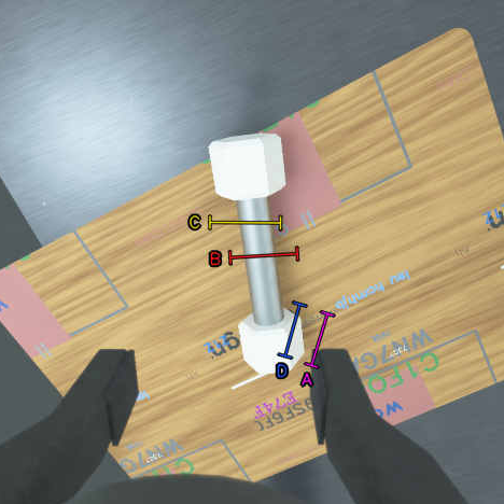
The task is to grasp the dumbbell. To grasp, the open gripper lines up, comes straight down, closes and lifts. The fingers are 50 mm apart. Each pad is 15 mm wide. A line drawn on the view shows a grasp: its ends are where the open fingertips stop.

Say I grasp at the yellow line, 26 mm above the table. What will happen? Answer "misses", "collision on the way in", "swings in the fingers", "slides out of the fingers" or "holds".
slides out of the fingers
